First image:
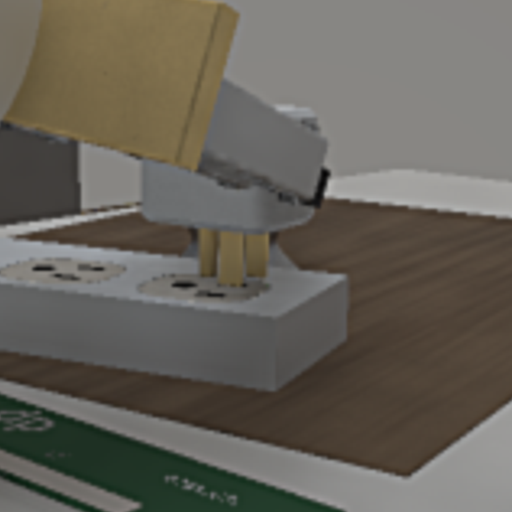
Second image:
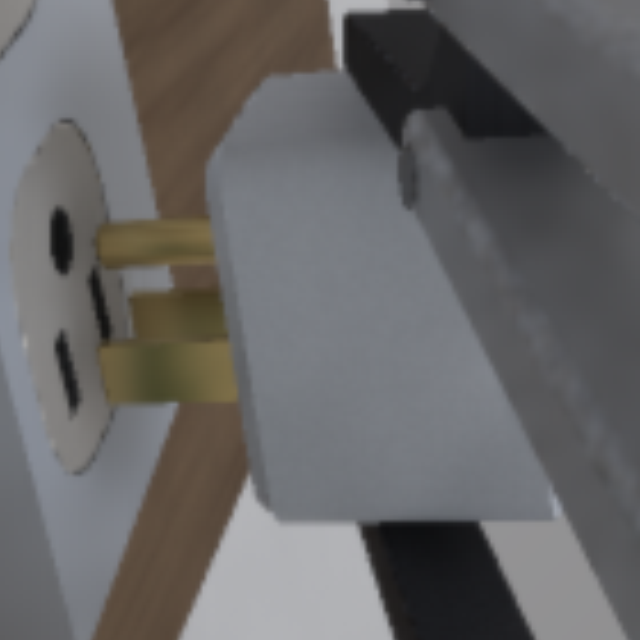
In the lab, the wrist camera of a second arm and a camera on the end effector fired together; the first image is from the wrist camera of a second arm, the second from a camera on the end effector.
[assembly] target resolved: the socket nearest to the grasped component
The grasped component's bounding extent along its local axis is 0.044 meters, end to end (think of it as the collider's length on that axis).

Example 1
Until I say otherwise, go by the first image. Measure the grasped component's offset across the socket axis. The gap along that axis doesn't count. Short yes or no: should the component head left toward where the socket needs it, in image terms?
Yes
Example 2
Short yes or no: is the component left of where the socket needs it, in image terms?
No
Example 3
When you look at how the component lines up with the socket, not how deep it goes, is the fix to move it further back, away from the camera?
No
